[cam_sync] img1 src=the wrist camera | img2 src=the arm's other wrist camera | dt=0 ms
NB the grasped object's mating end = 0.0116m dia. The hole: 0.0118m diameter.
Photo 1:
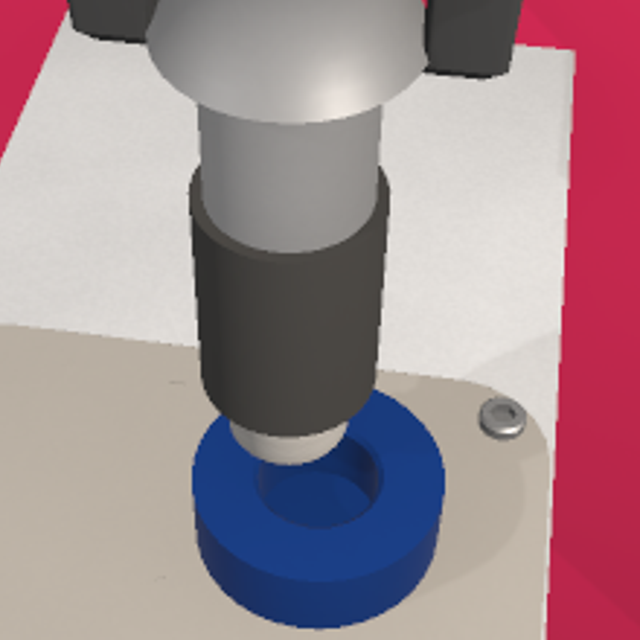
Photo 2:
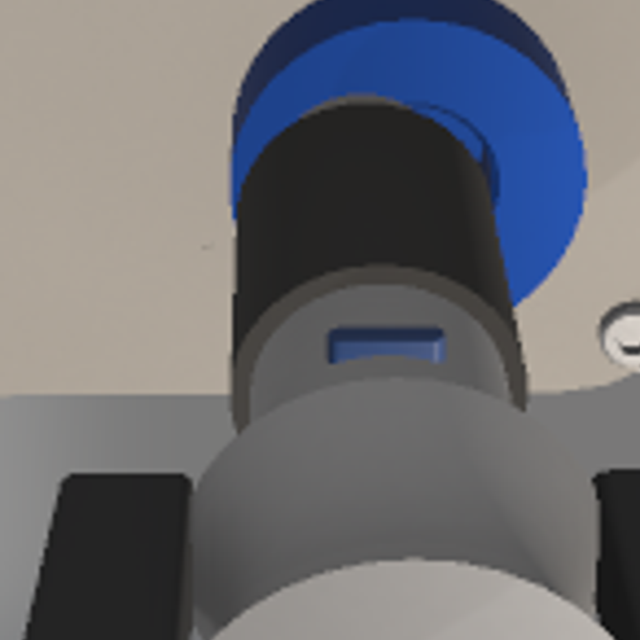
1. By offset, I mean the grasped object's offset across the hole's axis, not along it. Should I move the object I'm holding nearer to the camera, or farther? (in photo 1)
I should move it nearer.

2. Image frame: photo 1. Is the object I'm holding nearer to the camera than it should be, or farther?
It's farther than it should be.

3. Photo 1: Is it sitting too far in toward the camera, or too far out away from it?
Too far out away from it

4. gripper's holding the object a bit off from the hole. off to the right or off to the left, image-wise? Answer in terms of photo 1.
to the left

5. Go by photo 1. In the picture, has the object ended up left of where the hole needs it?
Yes

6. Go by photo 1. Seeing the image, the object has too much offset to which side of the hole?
The left
